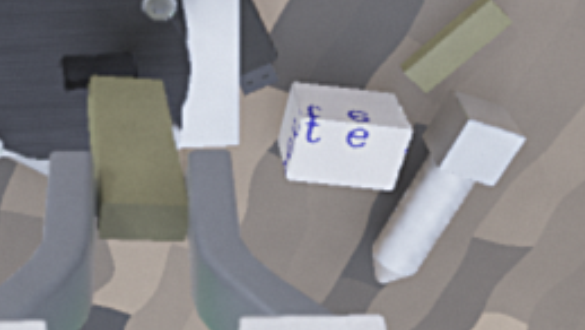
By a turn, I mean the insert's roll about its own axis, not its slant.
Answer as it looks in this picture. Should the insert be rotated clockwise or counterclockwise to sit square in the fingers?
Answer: counterclockwise
